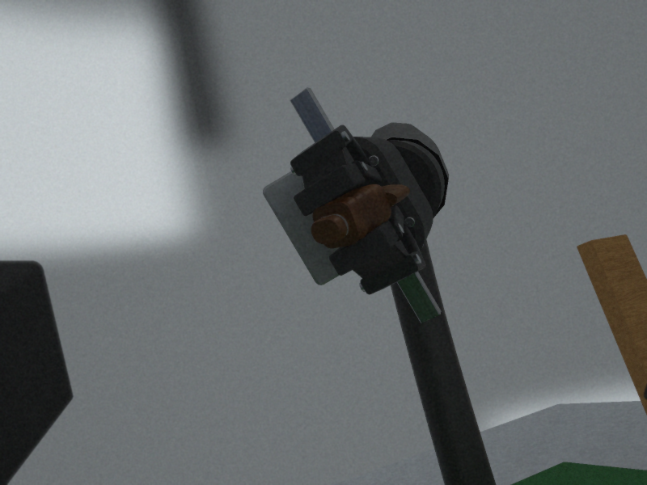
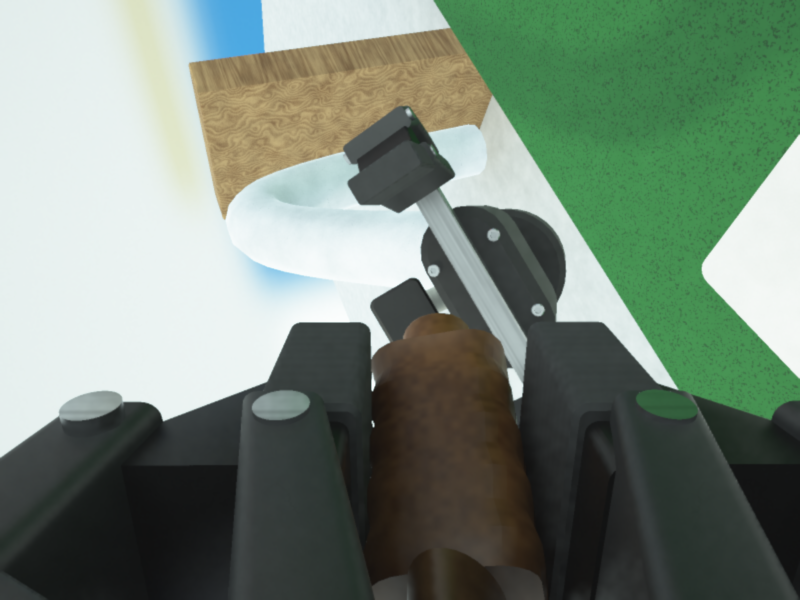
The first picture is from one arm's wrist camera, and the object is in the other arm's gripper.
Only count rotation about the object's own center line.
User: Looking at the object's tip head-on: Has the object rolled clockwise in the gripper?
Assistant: Yes
